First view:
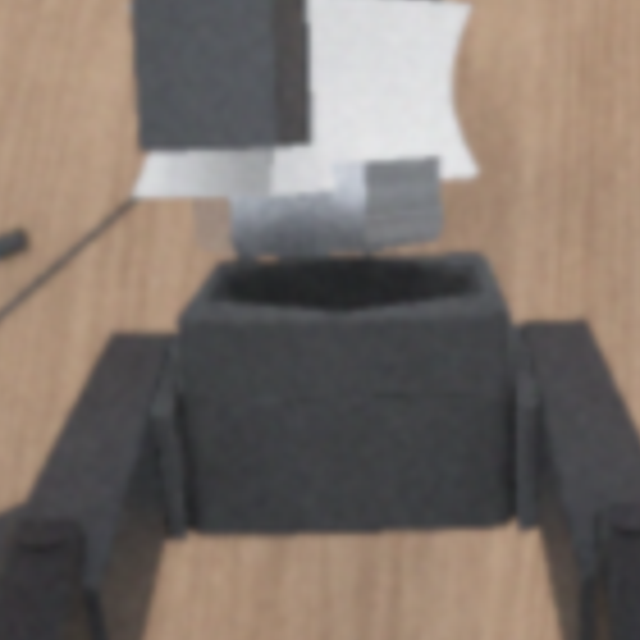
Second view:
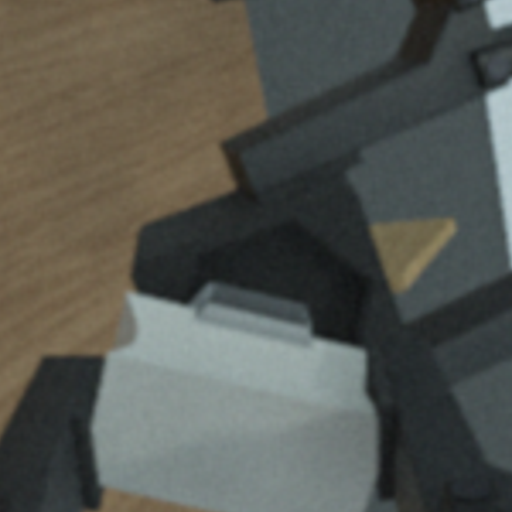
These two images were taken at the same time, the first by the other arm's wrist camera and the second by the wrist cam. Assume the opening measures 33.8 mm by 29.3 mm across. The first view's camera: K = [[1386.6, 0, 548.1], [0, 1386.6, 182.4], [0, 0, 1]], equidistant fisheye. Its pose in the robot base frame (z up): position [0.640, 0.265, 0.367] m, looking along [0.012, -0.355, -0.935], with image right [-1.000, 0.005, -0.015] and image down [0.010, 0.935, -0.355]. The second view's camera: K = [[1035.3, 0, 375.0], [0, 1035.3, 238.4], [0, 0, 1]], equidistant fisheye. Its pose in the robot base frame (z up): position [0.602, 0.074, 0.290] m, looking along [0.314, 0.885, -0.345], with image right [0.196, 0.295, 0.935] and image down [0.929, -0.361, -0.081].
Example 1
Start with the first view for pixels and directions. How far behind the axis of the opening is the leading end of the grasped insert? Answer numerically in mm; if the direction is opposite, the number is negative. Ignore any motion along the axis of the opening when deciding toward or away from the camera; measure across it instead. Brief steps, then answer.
The first view: leading end at (317, 245), opening at (347, 282)
The second view: leading end at (238, 362), opening at (276, 318)
Let g be the gap along the axis, d the offset away from the first view's camera, and s the offset to the right in the first view
s ≈ -3.4 mm
In the first view it looks 4.7 mm out along the axis: 0.98 g + 0.18 d = 4.7
In the second view it looks -7.8 mm across the axis (right is positive): -0.98 d - 0.21 s = -7.8
Solving: g = 3.2 mm, d = 8.7 mm
Final answer: 8.7
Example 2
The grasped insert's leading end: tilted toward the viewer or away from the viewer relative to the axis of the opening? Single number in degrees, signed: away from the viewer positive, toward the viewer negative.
-4
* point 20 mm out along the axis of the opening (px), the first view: (341, 112)
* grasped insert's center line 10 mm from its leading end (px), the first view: (313, 164)
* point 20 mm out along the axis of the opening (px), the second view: (286, 365)
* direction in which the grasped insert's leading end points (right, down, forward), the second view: [-0.11, -0.32, 0.94]
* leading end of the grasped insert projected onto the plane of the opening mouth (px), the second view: (237, 355)
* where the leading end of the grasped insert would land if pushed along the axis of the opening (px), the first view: (318, 270)
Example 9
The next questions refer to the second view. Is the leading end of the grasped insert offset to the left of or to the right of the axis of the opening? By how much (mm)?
left, 7.5 mm
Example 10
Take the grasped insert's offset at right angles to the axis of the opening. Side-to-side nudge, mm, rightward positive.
7.5 mm
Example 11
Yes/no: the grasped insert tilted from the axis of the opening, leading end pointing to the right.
yes
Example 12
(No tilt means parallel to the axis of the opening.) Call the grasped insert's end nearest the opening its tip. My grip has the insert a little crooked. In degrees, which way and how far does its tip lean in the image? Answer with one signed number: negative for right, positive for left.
-3°
